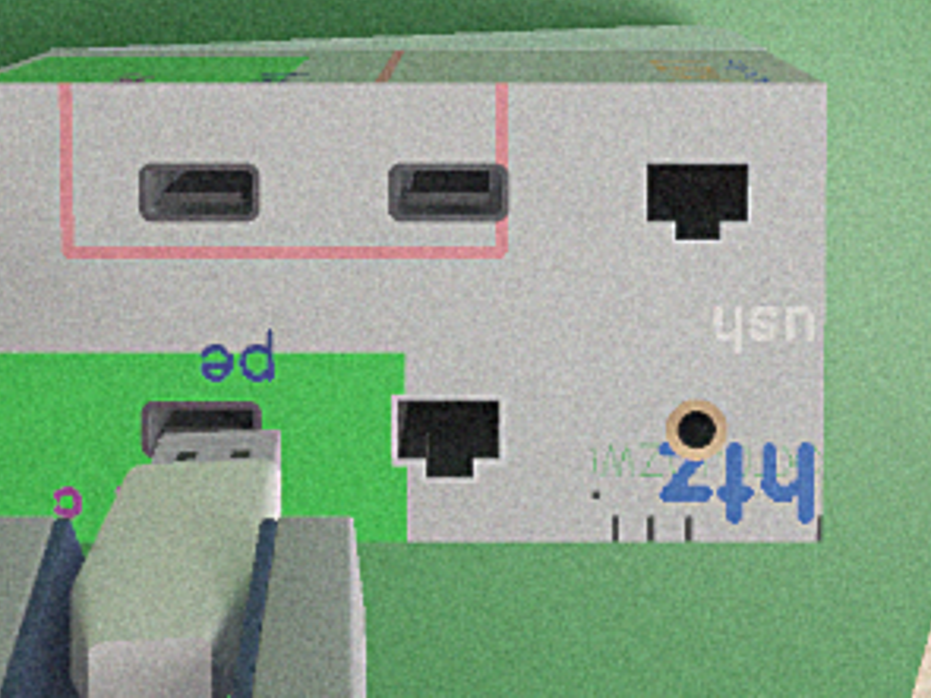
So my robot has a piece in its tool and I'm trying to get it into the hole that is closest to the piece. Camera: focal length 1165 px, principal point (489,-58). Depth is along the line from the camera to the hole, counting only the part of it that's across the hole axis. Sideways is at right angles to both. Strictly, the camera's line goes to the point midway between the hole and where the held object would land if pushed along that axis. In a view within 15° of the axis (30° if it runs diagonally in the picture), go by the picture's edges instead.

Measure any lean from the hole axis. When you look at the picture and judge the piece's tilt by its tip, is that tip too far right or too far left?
The tip is too far left.

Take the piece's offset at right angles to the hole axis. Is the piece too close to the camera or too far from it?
Too close

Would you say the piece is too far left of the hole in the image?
No

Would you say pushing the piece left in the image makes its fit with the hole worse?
No

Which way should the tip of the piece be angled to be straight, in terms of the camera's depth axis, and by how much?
Toward the camera, 4°
